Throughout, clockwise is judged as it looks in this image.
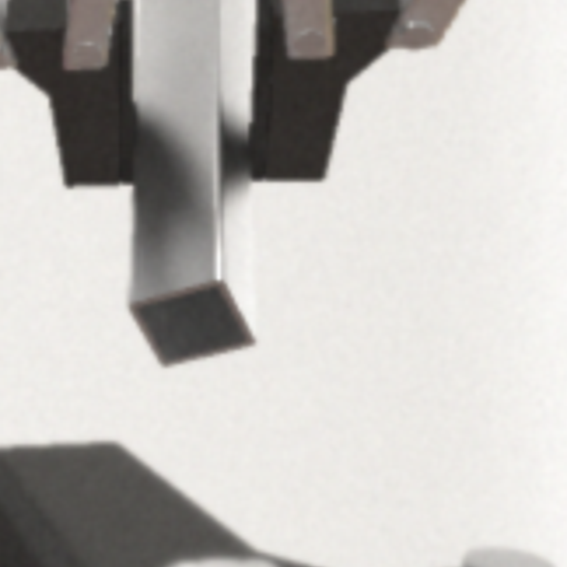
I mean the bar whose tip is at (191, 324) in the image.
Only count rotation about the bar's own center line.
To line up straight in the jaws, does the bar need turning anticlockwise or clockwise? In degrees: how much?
21 degrees clockwise
